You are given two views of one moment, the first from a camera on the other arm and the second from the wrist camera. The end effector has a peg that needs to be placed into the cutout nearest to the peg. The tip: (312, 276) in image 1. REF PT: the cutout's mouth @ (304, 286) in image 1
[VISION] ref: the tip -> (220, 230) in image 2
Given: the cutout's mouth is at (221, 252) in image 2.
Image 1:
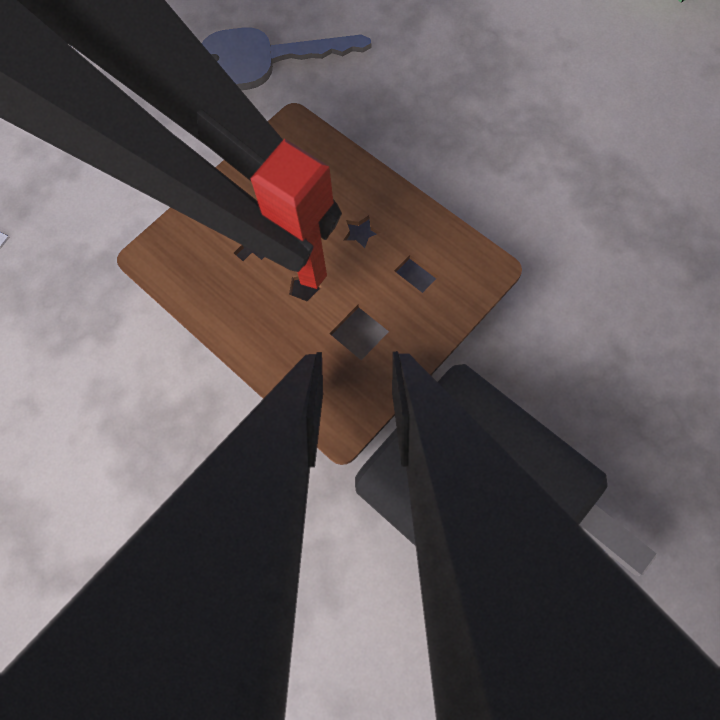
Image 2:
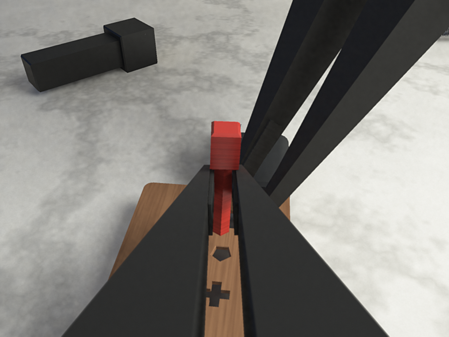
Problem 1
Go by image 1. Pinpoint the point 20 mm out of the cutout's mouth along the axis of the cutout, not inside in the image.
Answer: (293, 248)
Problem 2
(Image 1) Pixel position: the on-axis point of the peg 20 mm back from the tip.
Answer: (304, 240)
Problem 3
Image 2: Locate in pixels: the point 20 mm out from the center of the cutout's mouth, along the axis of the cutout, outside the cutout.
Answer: (220, 219)
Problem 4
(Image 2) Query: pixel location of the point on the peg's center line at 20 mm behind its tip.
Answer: (222, 192)
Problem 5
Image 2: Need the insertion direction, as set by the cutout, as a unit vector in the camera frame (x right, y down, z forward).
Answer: [0.00, 0.78, 0.63]
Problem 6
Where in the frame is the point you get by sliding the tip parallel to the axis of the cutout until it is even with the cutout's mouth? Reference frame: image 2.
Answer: (220, 245)
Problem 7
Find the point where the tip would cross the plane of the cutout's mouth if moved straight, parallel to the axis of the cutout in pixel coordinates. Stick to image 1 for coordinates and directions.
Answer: (316, 293)
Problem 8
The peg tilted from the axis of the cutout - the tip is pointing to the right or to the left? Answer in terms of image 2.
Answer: left
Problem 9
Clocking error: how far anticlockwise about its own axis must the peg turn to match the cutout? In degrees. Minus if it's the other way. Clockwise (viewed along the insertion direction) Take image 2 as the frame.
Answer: -6.6
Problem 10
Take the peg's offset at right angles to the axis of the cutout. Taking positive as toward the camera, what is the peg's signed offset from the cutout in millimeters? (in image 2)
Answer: -4.0 mm
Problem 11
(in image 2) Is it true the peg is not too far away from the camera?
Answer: No
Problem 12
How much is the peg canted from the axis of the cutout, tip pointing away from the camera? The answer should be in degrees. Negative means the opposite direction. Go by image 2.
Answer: -4.1
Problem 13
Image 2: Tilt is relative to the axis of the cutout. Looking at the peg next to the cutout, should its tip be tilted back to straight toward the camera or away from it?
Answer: Its tip should be tilted back away from the camera.
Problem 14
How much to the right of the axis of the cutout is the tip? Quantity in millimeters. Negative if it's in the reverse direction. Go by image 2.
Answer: -0.2
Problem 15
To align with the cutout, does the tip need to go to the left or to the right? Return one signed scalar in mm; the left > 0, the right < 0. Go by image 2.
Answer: -0.2
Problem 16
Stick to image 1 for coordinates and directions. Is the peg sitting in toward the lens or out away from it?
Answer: in
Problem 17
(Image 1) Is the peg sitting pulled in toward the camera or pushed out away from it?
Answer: Pulled in toward the camera, 3.0 mm.
